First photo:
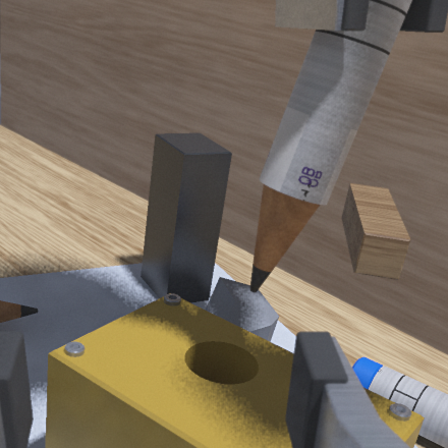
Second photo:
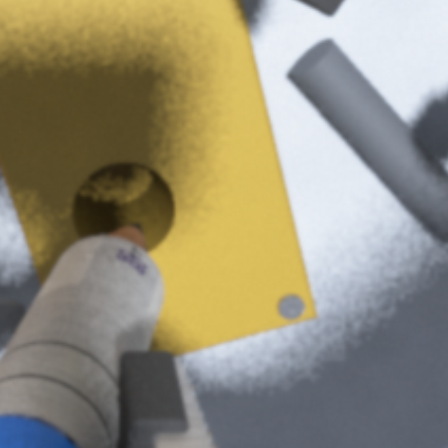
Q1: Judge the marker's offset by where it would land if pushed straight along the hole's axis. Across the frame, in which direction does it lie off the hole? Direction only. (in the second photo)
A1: right

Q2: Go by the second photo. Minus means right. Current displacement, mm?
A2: -1.7 mm

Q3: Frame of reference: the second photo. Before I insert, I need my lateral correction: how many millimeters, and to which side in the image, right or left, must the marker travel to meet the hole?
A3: 1.7 mm, left

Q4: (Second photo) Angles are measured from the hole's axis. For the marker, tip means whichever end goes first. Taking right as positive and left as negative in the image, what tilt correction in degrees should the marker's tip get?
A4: -14°

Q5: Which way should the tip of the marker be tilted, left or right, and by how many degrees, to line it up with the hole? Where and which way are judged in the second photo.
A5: Left, 14 degrees

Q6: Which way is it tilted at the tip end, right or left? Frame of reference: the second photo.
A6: right

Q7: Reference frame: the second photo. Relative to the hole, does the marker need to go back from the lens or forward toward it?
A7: Back from the lens, 7.2 mm.

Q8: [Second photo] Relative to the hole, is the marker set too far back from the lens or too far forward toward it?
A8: Too far forward toward the lens, 7.2 mm.

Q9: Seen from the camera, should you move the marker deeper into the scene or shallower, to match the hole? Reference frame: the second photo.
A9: Deeper

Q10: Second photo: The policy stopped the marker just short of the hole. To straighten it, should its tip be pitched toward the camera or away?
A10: Its tip should be pitched toward the camera.

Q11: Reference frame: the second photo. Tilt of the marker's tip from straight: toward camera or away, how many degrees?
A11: Away, 4°

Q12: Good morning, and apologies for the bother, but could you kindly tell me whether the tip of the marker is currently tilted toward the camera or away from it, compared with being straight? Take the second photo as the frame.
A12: Away
